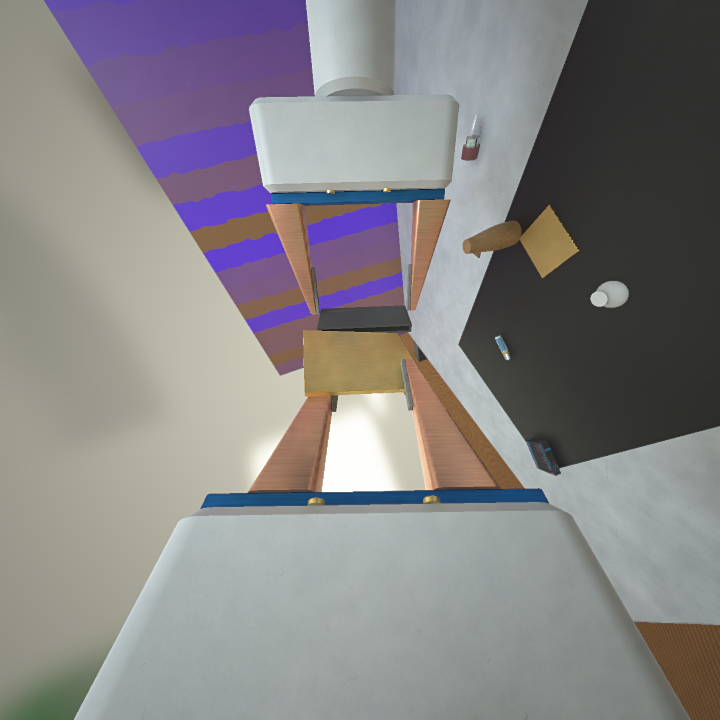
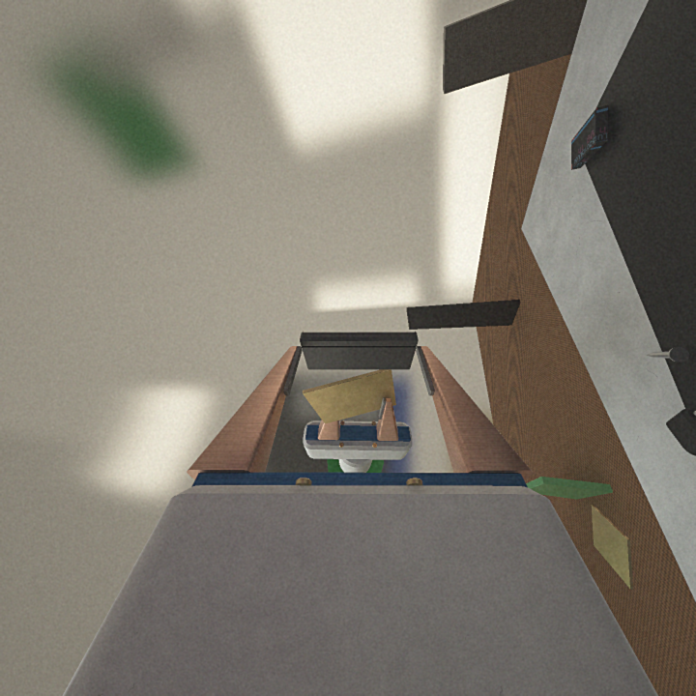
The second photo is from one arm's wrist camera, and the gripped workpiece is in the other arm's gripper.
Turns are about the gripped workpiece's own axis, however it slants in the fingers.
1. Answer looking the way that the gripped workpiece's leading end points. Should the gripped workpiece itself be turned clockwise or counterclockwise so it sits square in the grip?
counterclockwise
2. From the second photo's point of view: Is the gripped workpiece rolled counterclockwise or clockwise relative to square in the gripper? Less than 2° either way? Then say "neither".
counterclockwise
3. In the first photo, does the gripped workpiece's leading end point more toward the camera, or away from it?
away
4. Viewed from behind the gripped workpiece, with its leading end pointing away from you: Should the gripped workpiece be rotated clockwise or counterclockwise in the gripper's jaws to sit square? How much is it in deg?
11° counterclockwise
